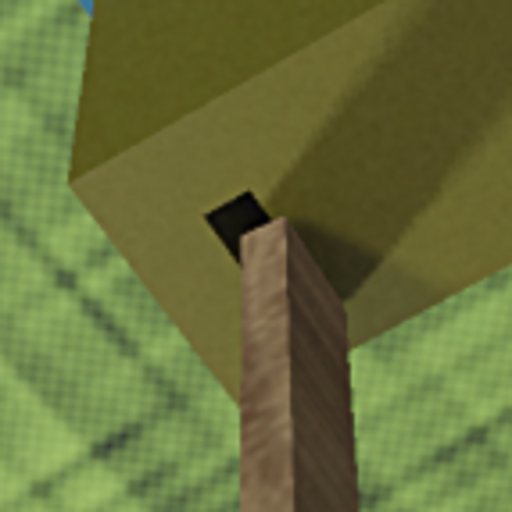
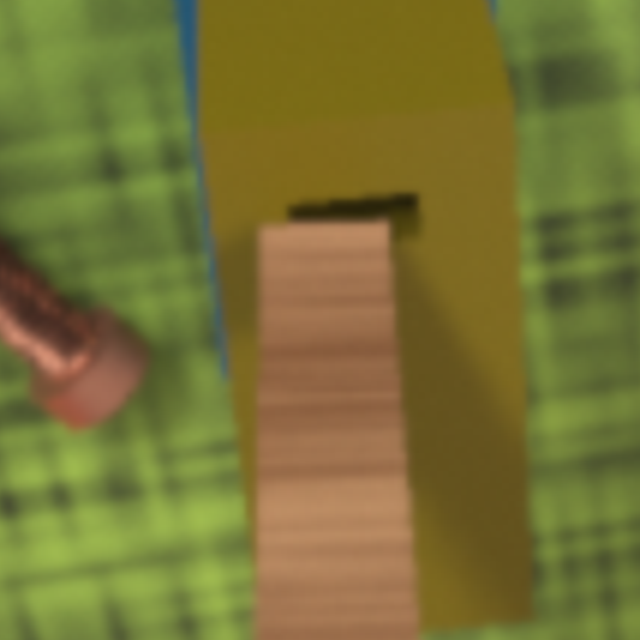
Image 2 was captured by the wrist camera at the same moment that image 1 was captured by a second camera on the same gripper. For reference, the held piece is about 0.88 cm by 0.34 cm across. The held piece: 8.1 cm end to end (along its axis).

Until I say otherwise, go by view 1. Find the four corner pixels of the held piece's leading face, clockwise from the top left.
[249, 235], [282, 219], [337, 304], [305, 319]

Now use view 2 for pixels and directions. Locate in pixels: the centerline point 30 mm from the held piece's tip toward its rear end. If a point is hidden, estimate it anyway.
[333, 517]

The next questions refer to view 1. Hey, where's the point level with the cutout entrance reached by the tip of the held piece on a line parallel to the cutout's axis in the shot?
[294, 268]

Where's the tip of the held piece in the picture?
[294, 270]

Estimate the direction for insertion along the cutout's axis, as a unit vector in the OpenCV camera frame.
[-0.04, -0.47, 0.88]

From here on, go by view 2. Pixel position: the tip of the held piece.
[324, 241]

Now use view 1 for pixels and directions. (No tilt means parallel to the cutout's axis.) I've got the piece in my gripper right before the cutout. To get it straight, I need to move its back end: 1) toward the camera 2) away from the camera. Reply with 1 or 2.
1

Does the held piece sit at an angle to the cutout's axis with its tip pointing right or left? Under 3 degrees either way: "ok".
ok

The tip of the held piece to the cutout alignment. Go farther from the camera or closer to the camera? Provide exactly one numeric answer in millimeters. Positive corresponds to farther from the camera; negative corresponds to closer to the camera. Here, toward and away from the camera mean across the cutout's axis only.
-1.3

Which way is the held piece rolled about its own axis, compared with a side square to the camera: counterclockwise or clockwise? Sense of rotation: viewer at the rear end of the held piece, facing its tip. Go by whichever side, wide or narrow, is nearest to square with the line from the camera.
Counterclockwise

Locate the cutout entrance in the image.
[262, 252]

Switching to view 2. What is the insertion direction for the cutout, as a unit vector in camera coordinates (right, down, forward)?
[-0.07, -0.53, 0.85]

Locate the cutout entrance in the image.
[354, 221]

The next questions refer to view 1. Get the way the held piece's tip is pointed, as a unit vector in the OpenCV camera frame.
[-0.03, -0.51, 0.86]

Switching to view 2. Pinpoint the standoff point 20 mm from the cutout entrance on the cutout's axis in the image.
[375, 398]

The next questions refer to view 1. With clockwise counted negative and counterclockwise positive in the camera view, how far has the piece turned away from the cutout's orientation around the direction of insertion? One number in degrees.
-3°

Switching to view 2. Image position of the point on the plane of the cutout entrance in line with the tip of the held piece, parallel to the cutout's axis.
[324, 238]

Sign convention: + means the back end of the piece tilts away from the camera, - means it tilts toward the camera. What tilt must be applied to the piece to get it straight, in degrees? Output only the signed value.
+2

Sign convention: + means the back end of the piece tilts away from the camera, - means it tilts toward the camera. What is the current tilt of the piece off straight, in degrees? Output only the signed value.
-2
